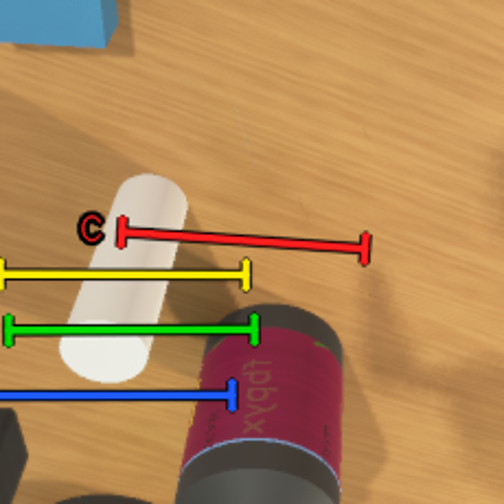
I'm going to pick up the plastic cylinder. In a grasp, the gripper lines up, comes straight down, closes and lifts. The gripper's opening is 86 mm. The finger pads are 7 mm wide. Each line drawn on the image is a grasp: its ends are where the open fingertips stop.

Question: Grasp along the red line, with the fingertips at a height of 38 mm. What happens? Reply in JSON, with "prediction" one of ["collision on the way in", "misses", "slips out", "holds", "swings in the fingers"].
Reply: {"prediction": "collision on the way in"}
